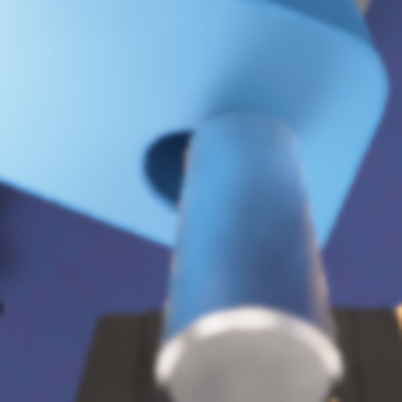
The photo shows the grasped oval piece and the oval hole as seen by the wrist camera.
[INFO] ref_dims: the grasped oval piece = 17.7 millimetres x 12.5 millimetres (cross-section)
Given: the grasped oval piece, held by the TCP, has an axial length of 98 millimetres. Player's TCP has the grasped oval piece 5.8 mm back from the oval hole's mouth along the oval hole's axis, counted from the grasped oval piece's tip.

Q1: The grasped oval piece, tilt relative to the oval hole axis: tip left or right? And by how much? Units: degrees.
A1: 1° right
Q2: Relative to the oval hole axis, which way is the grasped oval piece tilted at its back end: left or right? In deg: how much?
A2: 1° left
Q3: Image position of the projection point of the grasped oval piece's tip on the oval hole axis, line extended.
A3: [199, 189]
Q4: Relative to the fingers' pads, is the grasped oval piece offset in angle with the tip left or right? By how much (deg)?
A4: 0°
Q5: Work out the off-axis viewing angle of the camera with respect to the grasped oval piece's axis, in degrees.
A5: 13
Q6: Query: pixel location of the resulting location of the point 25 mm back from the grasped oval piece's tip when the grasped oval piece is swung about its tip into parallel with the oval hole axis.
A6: [251, 213]
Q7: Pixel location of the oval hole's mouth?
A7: [198, 175]
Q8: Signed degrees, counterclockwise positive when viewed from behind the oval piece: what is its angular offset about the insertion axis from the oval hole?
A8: +24
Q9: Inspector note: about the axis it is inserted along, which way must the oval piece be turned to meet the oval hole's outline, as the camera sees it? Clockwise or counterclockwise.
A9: clockwise
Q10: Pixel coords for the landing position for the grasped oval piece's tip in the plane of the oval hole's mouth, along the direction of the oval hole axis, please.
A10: [242, 135]
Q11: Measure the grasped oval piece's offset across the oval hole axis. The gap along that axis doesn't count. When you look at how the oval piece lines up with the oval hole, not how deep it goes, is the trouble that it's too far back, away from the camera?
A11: No
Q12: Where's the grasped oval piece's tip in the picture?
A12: [244, 148]
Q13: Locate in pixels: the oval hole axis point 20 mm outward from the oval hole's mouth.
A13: [200, 226]
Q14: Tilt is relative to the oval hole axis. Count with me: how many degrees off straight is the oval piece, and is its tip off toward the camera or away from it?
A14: 8 degrees, away from the camera.
